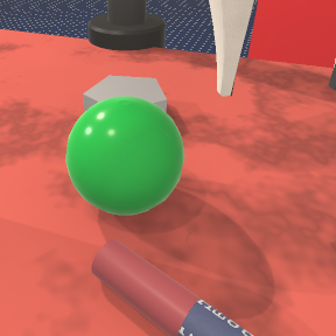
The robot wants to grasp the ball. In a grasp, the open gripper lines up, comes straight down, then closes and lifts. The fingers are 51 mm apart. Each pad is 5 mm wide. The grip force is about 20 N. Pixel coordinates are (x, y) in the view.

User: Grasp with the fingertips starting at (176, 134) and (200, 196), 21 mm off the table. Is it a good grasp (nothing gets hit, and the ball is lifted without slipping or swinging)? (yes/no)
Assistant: no
